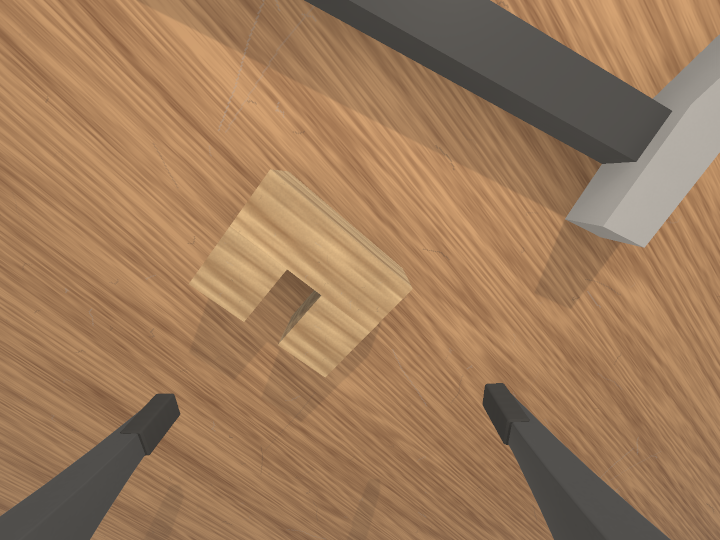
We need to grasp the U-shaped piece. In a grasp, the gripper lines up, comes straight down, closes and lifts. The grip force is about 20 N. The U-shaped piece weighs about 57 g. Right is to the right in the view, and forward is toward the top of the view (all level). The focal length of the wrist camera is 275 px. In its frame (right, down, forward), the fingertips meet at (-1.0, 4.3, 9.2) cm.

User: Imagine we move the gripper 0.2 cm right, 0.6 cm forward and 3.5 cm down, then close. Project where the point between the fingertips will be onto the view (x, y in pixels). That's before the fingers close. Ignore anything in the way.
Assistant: (340, 330)

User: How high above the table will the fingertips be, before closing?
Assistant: 2.2 cm

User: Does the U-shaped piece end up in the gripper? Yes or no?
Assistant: Yes
